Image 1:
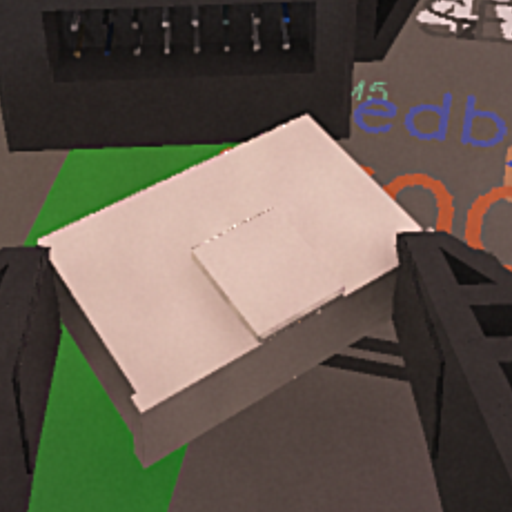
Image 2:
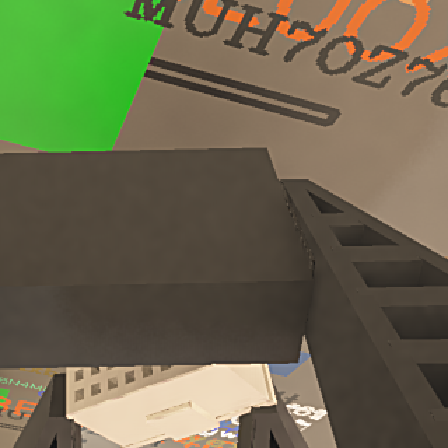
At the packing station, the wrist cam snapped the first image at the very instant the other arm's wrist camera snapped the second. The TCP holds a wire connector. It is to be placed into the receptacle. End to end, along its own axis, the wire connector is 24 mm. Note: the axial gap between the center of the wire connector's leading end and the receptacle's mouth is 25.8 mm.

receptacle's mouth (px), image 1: [181, 42]
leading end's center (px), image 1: [179, 201]
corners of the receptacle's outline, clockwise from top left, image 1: [41, 11], [316, 0], [314, 72], [51, 82]
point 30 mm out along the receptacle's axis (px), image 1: [177, 176]
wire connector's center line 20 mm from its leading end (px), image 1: [277, 322]
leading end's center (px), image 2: [137, 363]
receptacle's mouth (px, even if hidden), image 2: [138, 303]
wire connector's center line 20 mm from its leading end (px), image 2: [185, 396]
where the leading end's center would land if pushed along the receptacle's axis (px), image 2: [136, 273]
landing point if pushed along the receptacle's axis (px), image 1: [182, 85]
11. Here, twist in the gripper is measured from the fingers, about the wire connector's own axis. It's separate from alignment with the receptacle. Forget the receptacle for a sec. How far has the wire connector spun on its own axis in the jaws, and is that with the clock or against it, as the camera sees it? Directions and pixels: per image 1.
4 degrees with the clock
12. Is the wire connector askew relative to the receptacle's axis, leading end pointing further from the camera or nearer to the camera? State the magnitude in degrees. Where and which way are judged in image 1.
nearer, 10°
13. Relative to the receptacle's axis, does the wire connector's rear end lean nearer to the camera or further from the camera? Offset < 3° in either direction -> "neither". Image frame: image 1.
further
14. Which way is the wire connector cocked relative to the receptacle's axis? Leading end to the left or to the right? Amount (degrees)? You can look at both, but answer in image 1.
left, 33°
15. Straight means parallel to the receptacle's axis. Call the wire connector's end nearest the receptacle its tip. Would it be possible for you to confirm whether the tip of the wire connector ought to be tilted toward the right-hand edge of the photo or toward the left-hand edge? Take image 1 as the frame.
It ought to be tilted toward the right-hand edge.
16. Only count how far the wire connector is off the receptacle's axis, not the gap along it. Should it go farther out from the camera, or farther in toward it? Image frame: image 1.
Farther in toward the camera, 7.0 mm.
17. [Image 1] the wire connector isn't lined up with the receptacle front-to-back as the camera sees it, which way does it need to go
forward, toward the camera
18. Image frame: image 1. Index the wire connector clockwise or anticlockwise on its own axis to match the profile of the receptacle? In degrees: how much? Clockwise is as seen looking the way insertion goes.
0°
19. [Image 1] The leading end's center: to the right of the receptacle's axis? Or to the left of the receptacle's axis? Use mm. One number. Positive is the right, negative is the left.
0.3
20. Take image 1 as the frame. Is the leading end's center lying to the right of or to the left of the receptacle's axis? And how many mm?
right, 0.3 mm
